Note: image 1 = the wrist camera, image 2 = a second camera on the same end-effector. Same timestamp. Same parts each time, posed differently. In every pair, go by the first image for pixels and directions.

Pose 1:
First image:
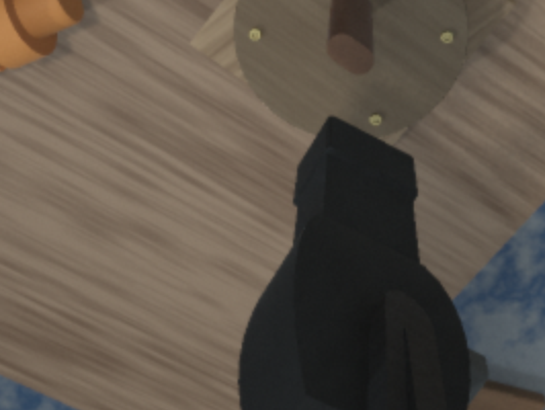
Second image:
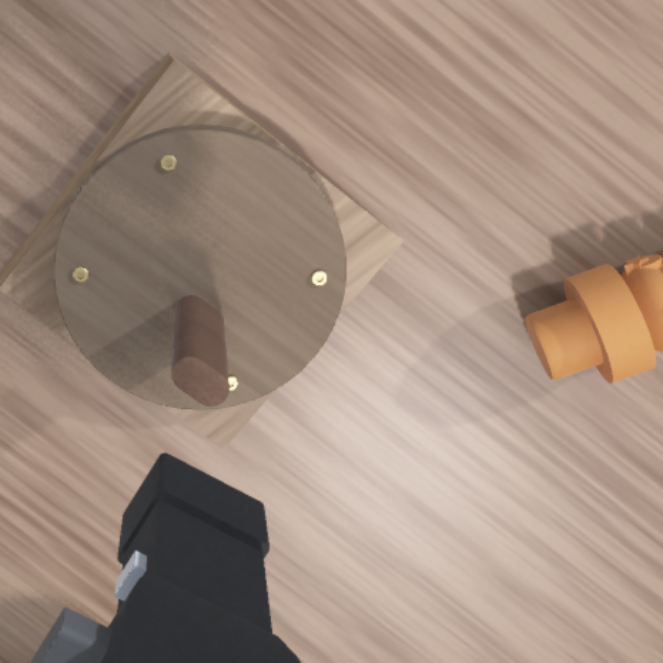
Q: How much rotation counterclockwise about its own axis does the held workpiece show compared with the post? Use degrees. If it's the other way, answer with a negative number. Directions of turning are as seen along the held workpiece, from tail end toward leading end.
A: +8
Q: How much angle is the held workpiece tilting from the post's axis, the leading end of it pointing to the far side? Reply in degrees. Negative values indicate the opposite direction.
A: 0
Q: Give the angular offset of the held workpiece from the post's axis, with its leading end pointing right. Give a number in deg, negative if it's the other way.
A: 0

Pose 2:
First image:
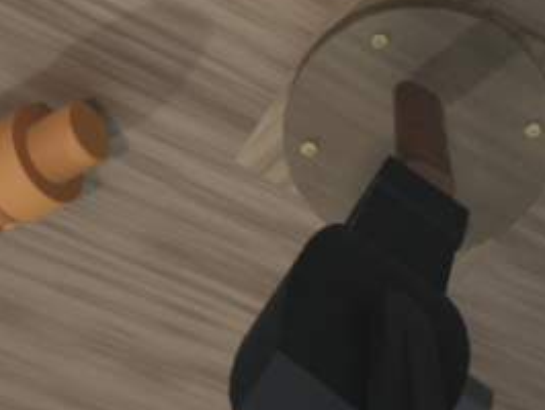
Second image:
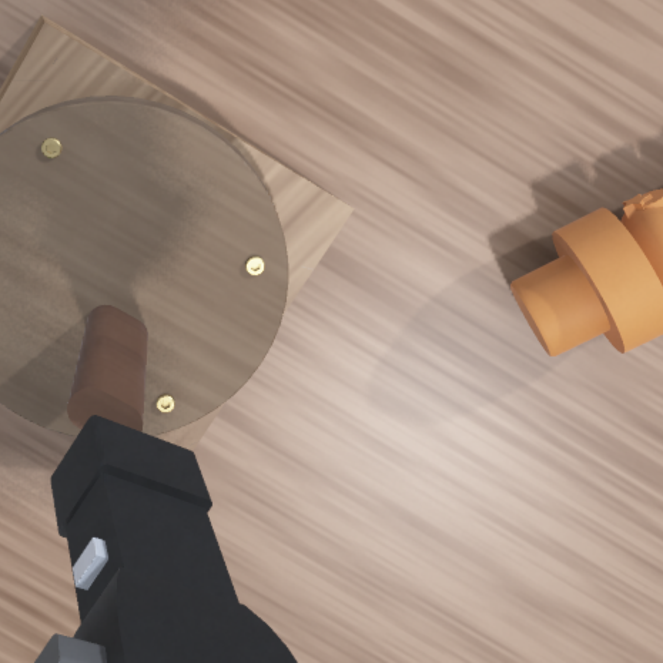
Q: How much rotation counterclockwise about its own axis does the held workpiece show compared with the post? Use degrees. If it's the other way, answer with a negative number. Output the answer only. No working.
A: 0
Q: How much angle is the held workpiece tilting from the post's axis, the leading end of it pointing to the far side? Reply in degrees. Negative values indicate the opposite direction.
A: +11
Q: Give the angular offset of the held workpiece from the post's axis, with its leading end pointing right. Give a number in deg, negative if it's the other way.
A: +11

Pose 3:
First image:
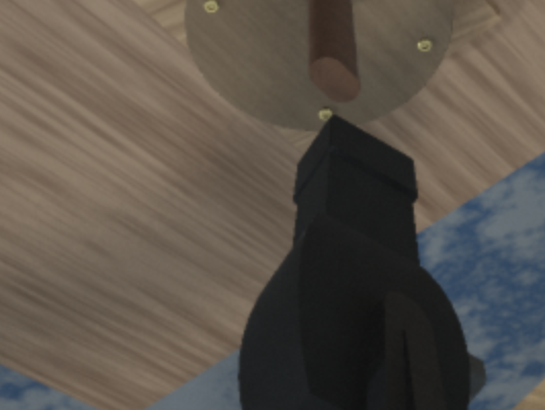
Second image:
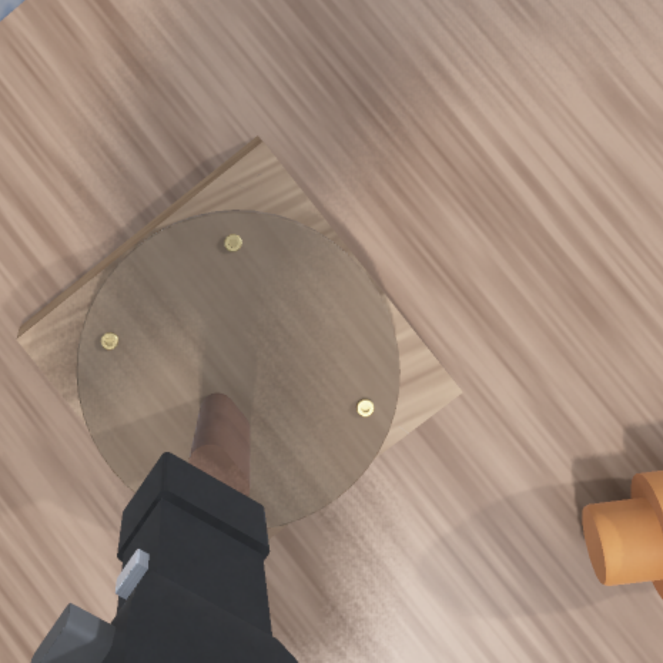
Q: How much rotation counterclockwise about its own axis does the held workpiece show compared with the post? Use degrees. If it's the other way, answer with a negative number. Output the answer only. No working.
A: +19
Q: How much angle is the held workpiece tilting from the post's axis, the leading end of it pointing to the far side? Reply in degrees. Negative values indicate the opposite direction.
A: +11
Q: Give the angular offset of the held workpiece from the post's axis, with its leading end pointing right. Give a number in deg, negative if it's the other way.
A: +3

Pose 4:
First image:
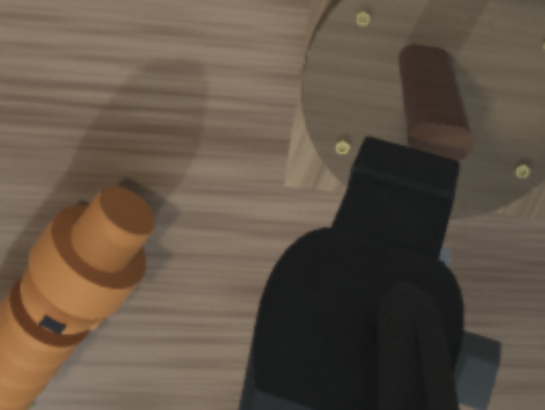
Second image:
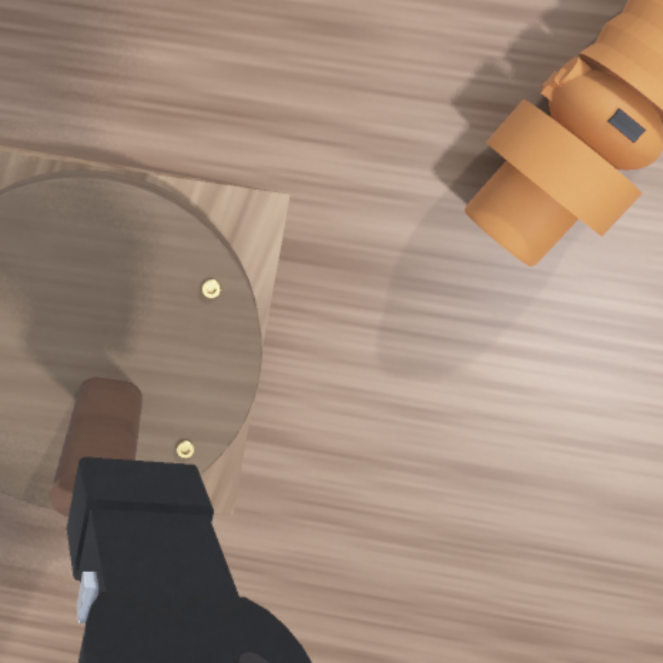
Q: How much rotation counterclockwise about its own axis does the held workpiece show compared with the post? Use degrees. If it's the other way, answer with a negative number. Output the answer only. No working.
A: -3
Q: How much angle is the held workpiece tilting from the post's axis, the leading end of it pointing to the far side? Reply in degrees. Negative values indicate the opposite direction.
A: +5
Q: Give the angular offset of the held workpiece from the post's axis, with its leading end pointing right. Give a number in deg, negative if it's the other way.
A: +11
